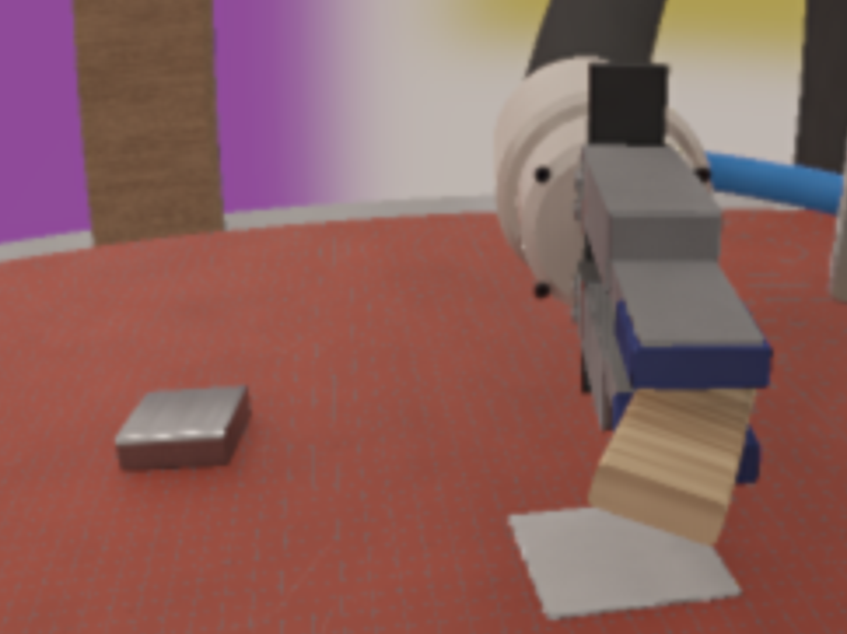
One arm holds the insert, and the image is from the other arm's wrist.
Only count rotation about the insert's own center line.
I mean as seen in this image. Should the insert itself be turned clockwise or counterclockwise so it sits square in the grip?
counterclockwise
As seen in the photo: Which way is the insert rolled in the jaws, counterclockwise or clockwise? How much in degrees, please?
13° clockwise
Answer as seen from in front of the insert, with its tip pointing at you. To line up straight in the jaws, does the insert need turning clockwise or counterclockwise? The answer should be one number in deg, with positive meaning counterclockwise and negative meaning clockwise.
13
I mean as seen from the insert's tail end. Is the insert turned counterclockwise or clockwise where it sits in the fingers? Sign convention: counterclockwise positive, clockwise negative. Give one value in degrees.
13
